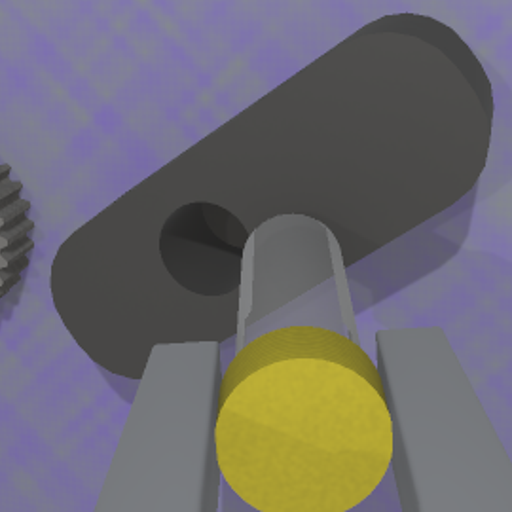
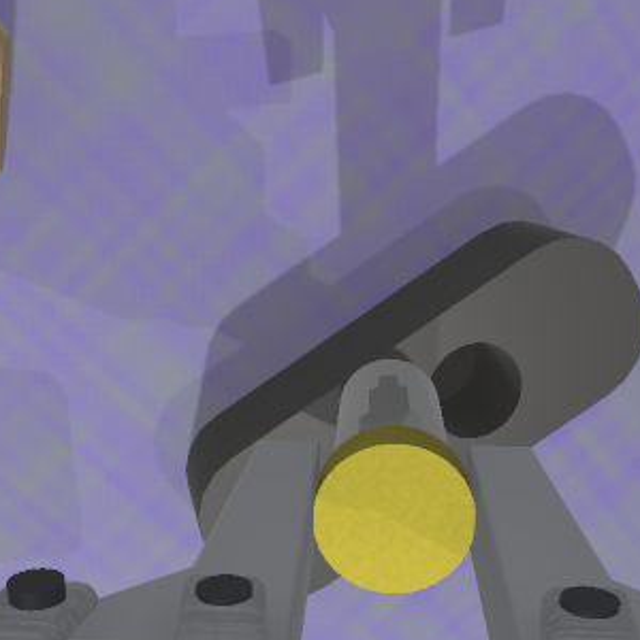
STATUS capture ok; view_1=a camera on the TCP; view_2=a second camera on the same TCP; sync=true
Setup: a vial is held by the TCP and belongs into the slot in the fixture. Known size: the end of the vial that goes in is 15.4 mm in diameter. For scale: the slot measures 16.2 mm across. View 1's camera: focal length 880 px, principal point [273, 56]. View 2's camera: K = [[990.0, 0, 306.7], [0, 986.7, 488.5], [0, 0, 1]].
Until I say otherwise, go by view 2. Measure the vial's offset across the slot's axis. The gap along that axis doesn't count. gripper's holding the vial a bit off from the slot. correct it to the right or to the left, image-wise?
to the right

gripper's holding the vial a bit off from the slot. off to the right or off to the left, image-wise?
to the left

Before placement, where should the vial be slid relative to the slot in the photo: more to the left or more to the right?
It should be slid more to the right.

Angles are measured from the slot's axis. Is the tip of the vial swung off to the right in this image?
Yes.

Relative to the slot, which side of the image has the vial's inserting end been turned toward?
Right
